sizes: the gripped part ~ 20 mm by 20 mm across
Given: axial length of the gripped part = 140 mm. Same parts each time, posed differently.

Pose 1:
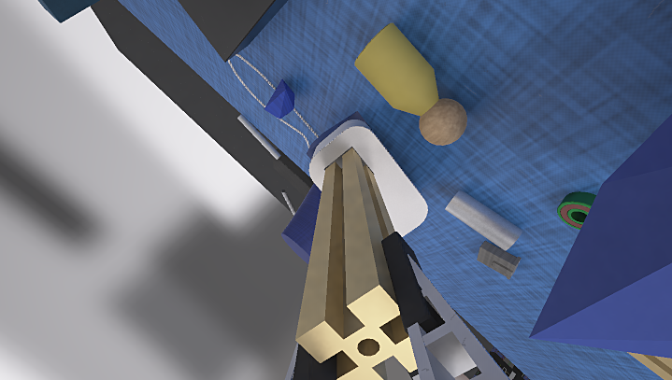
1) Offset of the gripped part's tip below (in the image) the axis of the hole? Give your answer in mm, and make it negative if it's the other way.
0.0
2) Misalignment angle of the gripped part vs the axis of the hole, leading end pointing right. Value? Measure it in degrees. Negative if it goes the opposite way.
0.0
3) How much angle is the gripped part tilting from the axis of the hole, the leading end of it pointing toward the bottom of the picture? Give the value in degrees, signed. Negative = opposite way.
0.0
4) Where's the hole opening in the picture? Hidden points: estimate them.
(349, 171)

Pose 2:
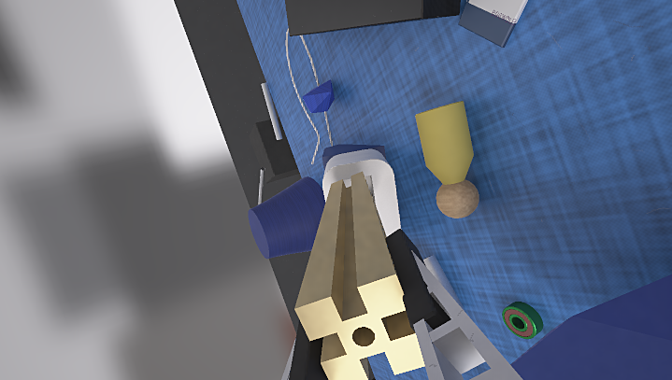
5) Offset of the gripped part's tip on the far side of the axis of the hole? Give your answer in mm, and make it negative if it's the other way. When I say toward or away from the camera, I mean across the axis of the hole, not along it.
-4.0
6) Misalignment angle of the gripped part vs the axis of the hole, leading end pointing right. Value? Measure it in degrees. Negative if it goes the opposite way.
0.3
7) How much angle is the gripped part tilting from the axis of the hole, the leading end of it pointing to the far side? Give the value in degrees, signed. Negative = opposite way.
5.0
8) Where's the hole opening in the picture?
(357, 194)

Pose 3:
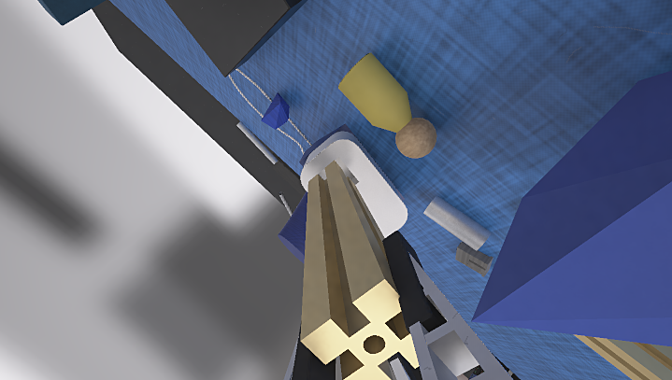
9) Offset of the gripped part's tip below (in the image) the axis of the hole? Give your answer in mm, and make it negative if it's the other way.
-3.0
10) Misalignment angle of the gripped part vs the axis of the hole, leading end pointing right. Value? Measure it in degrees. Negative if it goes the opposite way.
-4.6
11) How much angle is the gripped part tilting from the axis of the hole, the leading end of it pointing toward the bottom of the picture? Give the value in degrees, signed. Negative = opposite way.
3.2
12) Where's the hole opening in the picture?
(336, 179)

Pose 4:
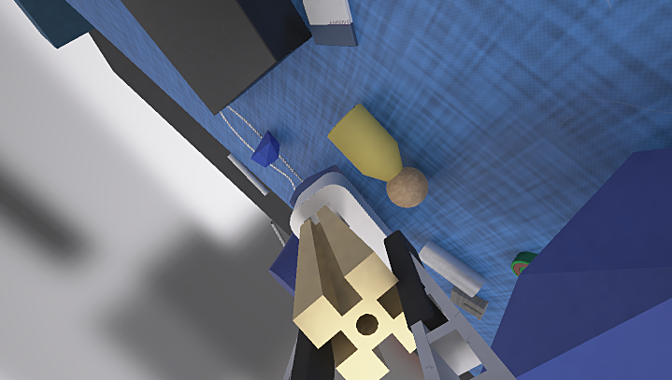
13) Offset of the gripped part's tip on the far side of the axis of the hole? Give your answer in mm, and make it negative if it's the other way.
-0.7
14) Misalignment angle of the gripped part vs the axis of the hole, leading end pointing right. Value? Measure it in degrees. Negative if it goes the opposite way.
-4.2
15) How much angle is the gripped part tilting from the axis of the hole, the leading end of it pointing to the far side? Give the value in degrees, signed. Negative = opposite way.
13.4
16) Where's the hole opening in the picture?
(326, 224)

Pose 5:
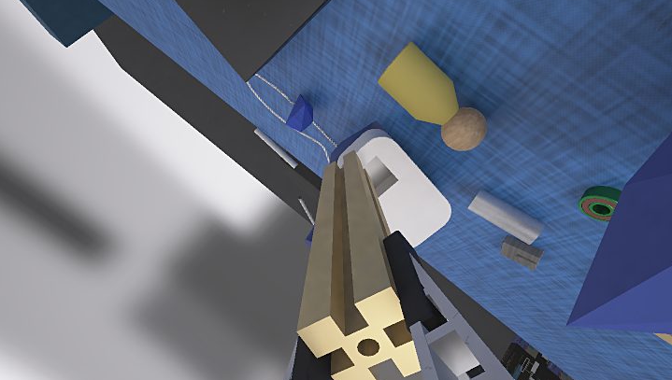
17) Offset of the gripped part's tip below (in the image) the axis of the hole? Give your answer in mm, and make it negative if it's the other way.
-6.7
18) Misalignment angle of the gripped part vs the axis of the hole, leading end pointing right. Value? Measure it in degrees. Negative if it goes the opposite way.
-0.4
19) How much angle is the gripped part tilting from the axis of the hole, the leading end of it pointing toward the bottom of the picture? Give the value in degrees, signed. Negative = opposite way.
0.3
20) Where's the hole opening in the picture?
(374, 179)

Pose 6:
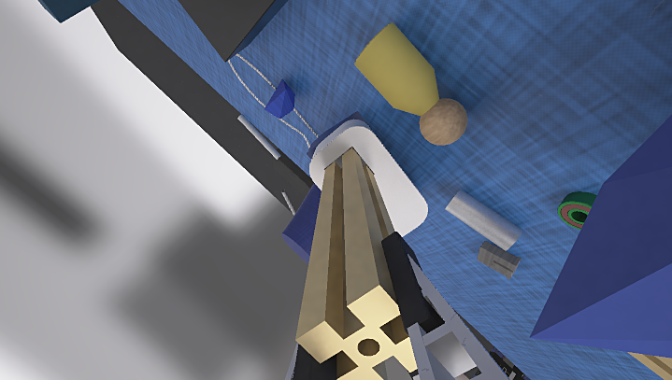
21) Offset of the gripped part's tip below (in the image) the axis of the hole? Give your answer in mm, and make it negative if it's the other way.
0.0
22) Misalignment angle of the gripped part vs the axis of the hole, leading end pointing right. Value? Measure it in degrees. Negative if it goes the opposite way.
0.0
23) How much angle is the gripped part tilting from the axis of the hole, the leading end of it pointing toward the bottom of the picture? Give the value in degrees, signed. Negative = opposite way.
0.0
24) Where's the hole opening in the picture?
(349, 171)
